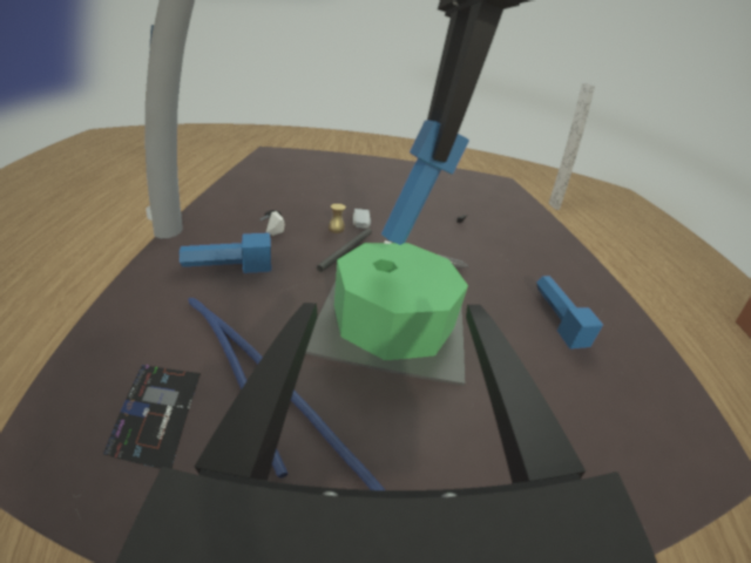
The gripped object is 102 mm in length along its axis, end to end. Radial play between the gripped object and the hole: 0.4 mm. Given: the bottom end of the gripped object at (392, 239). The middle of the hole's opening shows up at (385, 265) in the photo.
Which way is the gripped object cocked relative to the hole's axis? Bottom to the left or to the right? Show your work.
Bottom at (392, 239)
50 mm back along its center line: (418, 186)
If it were straight, that would be at (402, 183)
The difference has a component of 16.9 px to the right
At about 1.25 px/mm, that's 16.9 / 1.25 = 13.5 mm
Its rear end leans asin(13.5 / 50) = 16° that way, so its bottom points to the left
Answer: Left

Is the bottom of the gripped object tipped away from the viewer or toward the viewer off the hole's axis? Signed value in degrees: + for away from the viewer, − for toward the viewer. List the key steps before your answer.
If it were straight, the gripped object would be seen about 64° from end-on
It's seen about 74° from end-on
Its rear end leans 74 - 64 = 10° away from the viewer, so its bottom points toward the viewer
Answer: -10

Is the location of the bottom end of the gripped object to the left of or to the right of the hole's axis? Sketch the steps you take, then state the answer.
Bottom at (392, 239), hole at (385, 265)
Gap along the axis ≈ 26.9 mm
Pushed straight in, it lands at (388, 266)
Its miss has a component of 3.1 px to the right
Scale that way ≈ 1.13 px/mm
Offset = 3.1 / 1.13 = 2.7 mm
Answer: Right

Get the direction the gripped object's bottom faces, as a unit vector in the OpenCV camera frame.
[-0.41, 0.84, 0.36]

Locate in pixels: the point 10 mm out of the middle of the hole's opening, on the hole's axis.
(386, 255)

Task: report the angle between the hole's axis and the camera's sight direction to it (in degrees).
59 degrees
